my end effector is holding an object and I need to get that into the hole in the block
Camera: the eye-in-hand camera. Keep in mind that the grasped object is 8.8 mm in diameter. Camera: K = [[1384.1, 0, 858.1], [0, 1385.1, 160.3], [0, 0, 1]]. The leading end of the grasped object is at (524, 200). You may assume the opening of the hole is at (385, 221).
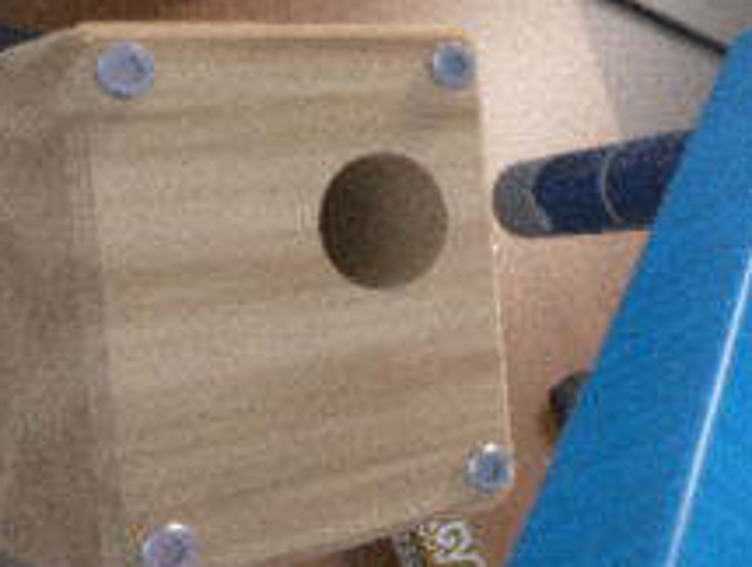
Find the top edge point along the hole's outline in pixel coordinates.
(381, 152)

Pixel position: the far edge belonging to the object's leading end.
(552, 198)

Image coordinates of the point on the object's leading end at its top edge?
(522, 170)

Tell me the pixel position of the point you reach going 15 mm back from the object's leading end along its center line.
(584, 192)

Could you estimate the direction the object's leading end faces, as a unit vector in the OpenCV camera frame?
[-0.60, 0.08, 0.79]

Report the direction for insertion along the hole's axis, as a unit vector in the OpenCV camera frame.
[-0.73, 0.06, 0.68]

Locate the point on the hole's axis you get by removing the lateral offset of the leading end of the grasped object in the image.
(490, 215)

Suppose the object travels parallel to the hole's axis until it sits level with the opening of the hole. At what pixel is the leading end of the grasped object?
(418, 207)

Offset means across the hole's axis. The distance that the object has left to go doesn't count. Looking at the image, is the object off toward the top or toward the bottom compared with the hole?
It's off toward the top of the image.

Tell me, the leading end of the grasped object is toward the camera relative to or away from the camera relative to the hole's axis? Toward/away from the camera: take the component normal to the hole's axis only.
Away

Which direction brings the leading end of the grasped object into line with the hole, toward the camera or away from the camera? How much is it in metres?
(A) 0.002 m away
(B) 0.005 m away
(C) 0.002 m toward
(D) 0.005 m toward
D

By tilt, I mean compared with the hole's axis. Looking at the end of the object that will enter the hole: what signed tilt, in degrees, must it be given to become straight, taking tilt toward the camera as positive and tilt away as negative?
10°

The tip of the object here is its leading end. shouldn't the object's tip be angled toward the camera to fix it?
yes
